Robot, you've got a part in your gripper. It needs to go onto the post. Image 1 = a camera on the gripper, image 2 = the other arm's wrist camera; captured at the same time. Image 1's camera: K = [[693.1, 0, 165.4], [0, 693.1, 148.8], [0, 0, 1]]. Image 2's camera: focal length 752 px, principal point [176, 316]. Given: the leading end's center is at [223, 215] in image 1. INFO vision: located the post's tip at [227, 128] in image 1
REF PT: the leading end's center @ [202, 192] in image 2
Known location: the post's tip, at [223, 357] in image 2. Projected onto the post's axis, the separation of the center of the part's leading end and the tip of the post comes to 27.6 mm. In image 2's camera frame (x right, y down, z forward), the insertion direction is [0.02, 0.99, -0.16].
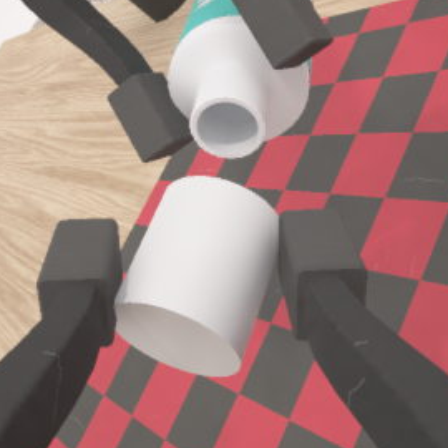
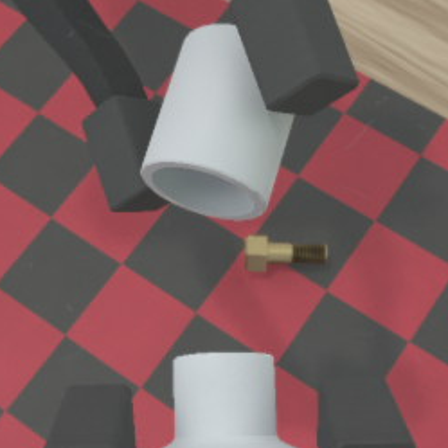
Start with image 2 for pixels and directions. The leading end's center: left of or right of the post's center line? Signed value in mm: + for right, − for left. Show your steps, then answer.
Leading end at [202, 192], post at [223, 357]
Gap along the axis ≈ 27.6 mm
Pushed straight on, it lands at [207, 359]
Its miss has a component of 16.1 px left
Scale that way ≈ 6.33 px/mm
Offset = 16.1 / 6.33 = 2.5 mm
=> -2.5

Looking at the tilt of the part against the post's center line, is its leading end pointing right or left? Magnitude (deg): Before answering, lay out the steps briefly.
Leading end at [202, 192]
20 mm back along its center line: [236, 86]
If it were straight, that would be at [199, 79]
The difference has a component of 36.8 px right
At about 5.9 px/mm, that's 36.8 / 5.9 = 6.2 mm
Its rear end leans asin(6.2 / 20) = 18° that way, so its leading end points left
=> left, 18°

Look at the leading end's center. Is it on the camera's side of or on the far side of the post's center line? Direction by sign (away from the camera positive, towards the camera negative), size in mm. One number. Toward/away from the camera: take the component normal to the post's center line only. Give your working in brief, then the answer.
Image 2: leading end at [202, 192], post at [223, 357]
Image 1: leading end at [223, 215], post at [227, 128]
Let g be the gap along the axis, d the offset away from image 2's camera, and s the offset to the right in image 2
s ≈ -2.5 mm
In image 2 it looks 27.3 mm out along the axis: 0.99 g - 0.11 d = 27.3
In image 1 it looks 2.7 mm across the axis (right is positive): 0.8 d - 0.59 s = 2.7
Solving: g = 27.7 mm, d = 1.5 mm
=> +1.5

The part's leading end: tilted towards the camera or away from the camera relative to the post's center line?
towards
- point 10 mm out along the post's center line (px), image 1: [220, 157]
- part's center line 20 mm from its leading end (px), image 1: [182, 316]
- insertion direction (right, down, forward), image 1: [0.20, -0.58, 0.79]
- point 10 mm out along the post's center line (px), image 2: [221, 295]
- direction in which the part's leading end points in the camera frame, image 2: [-0.29, 0.94, -0.19]
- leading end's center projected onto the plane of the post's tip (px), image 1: [241, 127]

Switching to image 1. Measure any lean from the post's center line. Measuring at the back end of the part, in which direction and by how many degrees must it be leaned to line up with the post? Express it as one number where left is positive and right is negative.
-9°

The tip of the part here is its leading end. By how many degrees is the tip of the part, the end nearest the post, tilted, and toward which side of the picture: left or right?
9° to the right
